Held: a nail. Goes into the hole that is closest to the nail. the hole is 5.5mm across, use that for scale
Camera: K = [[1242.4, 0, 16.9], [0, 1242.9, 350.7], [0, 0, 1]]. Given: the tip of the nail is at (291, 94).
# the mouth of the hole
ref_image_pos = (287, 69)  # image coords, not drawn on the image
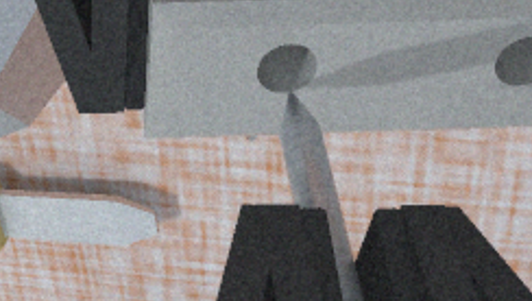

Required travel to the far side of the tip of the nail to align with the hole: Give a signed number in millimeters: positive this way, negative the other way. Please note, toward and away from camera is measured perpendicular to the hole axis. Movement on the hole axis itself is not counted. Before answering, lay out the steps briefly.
Tip at (291, 94), hole at (287, 69)
Gap along the axis ≈ 0.9 mm
Pushed straight in, it lands at (289, 88)
Its miss has a component of 19.2 px to the far side
Scale that way ≈ 8.46 px/mm
Offset = 19.2 / 8.46 = 2.3 mm
So: -2.3

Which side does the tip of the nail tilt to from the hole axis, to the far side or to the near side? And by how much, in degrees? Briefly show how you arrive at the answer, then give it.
Tip at (291, 94)
10 mm back along its center line: (307, 165)
If it were straight, that would be at (307, 165)
The difference has a component of 0.1 px to the far side
At about 8.36 px/mm, that's 0.1 / 8.36 = 0.0 mm
Its rear end leans asin(0.0 / 10) = 0° that way
So: 0 deg

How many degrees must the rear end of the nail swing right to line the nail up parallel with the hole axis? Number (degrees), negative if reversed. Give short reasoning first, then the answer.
Tip at (291, 94)
10 mm back along its center line: (307, 165)
If it were straight, that would be at (307, 165)
The difference has a component of 0.2 px left
At about 11.71 px/mm, that's 0.2 / 11.71 = 0.0 mm
Its rear end leans asin(0.0 / 10) = 0° that way
So: 0

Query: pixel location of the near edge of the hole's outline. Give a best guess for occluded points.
(281, 45)

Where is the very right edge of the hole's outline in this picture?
(316, 60)

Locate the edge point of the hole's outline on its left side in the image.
(257, 77)

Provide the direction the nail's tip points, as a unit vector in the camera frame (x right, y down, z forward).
[0.00, -0.76, 0.65]

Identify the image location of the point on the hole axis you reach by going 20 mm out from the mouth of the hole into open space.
(322, 217)

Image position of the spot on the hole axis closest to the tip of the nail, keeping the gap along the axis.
(288, 75)
